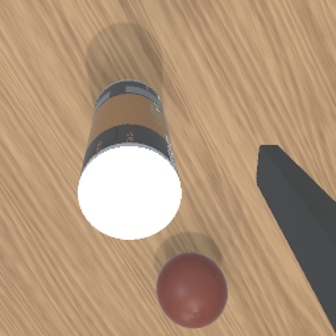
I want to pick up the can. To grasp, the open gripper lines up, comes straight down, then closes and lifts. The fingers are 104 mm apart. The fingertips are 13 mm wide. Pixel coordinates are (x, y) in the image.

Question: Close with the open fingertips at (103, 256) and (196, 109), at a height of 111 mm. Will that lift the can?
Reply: Yes.
